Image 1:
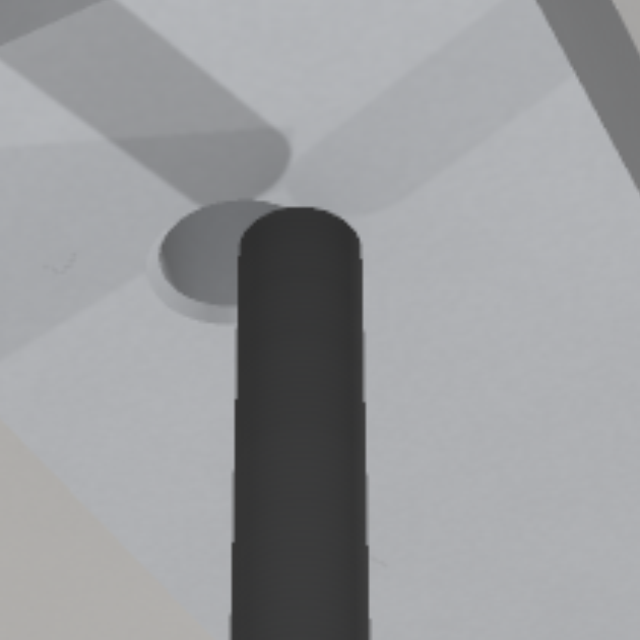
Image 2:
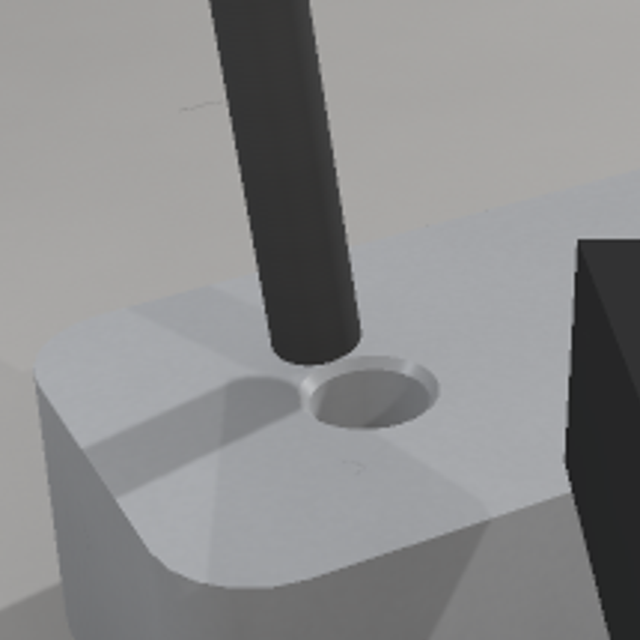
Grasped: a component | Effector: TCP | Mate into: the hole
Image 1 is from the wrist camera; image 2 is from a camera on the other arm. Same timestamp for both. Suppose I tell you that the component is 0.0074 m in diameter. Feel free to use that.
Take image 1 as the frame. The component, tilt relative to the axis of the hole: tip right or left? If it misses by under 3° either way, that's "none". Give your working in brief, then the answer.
Tip at (300, 252)
20 mm back along its center line: (300, 504)
If it were straight, that would be at (337, 518)
The difference has a component of 35.1 px left
At about 17.98 px/mm, that's 35.1 / 17.98 = 2.0 mm
Its back end leans asin(2.0 / 20) = 6° that way, so its tip points right
Final answer: right
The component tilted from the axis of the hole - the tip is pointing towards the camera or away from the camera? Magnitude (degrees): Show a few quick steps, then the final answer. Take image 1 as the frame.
If it were straight, the component would be seen about 48° from end-on
It's seen about 44° from end-on
Its back end leans 48 - 44 = 4° towards the camera, so its tip points away from the camera
Final answer: 4° away
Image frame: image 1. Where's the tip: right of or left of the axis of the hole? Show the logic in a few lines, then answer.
Tip at (300, 252), hole at (237, 264)
Gap along the axis ≈ 3.0 mm
Pushed straight in, it lands at (295, 215)
Its miss has a component of 62.9 px right
Scale that way ≈ 16.27 px/mm
Offset = 62.9 / 16.27 = 3.9 mm
Final answer: right
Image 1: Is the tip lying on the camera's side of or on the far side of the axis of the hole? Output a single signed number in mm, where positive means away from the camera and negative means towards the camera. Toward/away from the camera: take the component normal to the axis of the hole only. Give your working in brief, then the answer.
Image 1: tip at (300, 252), hole at (237, 264)
Image 2: tip at (316, 338), hole at (368, 391)
Let g be the gap along the axis, d the offset away from image 1's camera, and s the offset to the right in image 1
s ≈ 3.9 mm
In image 1 it looks -0.3 mm out along the axis: 0.75 g + 0.67 d - 0.01 s = -0.3
In image 2 it looks -3.9 mm across the axis (right is positive): 1.0 d - 0.06 s = -3.9
Solving: g = 2.9 mm, d = -3.7 mm
Final answer: -3.7
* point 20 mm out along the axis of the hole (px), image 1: (269, 522)
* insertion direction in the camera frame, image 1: [-0.10, -0.82, 0.56]
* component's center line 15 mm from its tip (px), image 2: (289, 179)
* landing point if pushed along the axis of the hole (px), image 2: (319, 371)
